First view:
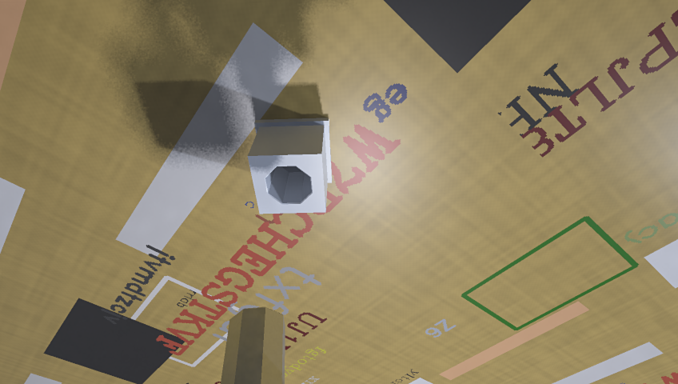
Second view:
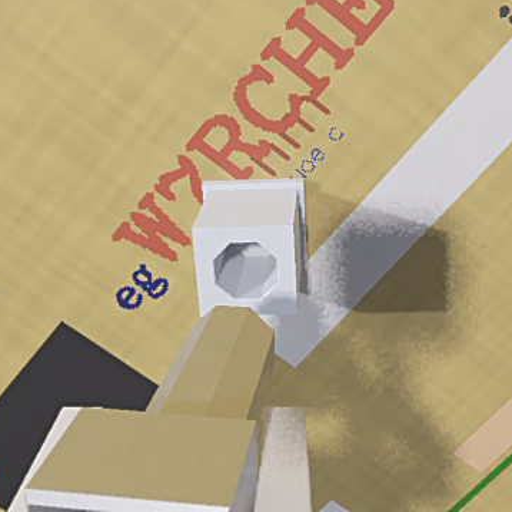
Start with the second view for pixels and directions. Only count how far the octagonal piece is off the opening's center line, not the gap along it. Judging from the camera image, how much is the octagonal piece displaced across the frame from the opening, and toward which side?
1.2 mm toward the right
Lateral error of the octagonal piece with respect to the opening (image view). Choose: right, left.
Right
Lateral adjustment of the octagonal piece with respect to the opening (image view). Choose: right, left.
Left
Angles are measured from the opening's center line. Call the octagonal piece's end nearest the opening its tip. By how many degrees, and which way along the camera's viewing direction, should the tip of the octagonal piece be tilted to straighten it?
2.4° toward the camera
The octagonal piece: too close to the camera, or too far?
Too close
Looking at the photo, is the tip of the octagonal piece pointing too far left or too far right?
It's pointing too far right.
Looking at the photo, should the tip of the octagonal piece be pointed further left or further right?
It should be pointed further left.
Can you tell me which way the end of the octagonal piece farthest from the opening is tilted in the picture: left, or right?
Left
